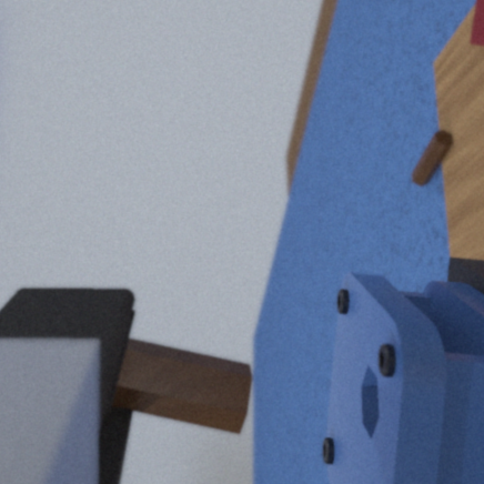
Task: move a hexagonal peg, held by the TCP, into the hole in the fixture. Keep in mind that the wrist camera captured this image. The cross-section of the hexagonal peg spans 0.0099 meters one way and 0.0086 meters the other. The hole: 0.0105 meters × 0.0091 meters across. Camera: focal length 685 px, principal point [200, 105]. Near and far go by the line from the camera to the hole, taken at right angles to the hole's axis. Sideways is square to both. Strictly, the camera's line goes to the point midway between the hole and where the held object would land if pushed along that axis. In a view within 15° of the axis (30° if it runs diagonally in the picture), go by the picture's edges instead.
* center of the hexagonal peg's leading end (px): [245, 398]
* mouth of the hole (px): [369, 401]
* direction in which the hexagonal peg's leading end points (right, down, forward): [0.98, 0.22, 0.01]
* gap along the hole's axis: 19 mm
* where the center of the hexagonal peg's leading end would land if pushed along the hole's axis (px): [370, 409]
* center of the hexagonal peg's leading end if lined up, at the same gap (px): [245, 390]
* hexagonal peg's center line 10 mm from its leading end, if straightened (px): [178, 392]
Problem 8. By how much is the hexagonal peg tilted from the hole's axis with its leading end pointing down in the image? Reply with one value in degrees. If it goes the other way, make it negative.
7
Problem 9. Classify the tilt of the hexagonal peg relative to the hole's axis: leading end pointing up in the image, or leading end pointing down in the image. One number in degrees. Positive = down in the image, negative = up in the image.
7
